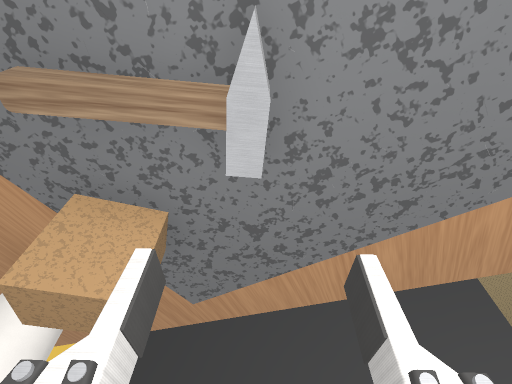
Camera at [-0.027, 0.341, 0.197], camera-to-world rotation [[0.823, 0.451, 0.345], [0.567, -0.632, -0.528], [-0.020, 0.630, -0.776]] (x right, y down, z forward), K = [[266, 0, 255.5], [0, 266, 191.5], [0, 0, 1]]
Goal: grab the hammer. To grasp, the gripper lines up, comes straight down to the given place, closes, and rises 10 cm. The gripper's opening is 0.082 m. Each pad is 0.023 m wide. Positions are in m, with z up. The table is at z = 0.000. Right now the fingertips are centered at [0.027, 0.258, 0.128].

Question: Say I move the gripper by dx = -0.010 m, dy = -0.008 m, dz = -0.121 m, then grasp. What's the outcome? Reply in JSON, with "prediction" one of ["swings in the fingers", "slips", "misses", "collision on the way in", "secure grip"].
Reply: {"prediction": "secure grip"}

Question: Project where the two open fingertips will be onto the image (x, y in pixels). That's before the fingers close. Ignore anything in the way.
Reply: [190, 137] and [294, 140]

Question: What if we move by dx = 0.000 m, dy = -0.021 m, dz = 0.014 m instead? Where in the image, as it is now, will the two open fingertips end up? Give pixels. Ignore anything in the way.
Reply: [133, 317] and [321, 322]

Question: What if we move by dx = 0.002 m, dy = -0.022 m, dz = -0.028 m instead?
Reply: [164, 244] and [309, 248]

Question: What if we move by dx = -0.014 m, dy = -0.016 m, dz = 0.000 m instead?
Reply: [118, 271] and [301, 276]

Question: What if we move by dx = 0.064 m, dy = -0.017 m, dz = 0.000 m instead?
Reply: [258, 321] and [407, 326]
